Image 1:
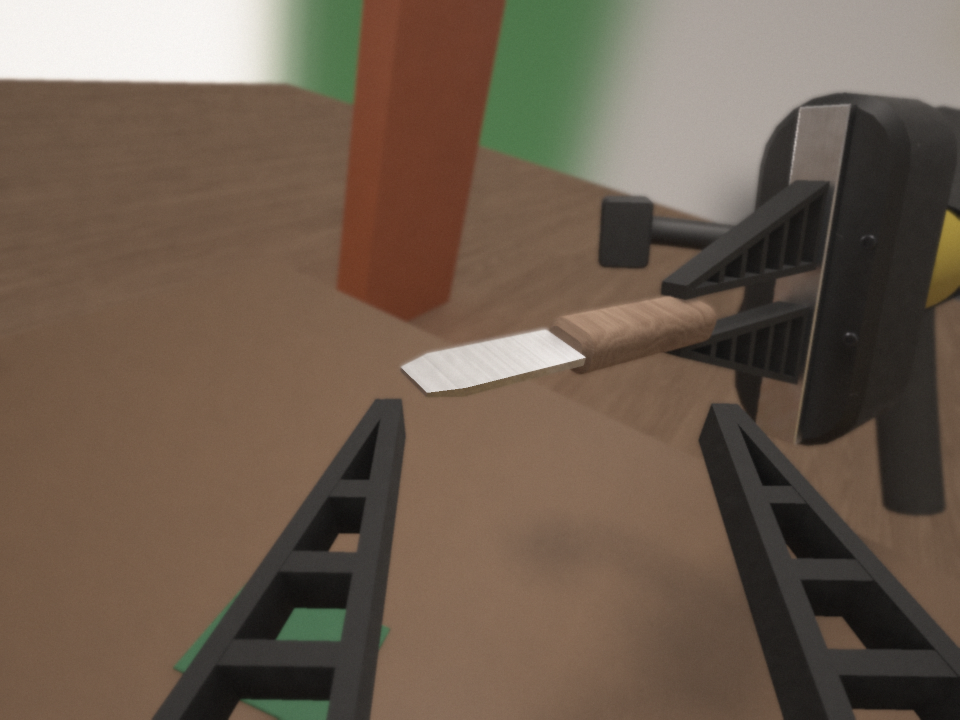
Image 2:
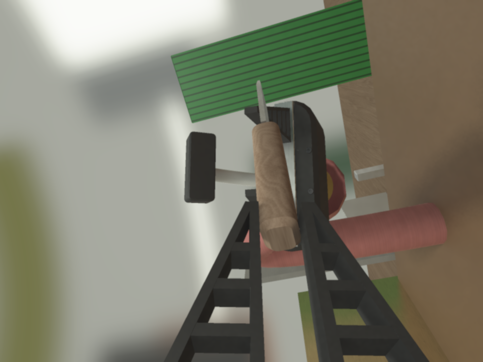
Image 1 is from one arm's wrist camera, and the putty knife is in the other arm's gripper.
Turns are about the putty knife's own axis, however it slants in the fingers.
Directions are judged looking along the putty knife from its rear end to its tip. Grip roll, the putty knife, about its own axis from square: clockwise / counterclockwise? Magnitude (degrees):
Counterclockwise, 16°
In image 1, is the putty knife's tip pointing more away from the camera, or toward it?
Toward
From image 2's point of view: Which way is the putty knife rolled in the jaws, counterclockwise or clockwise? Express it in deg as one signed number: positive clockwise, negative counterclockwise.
-16
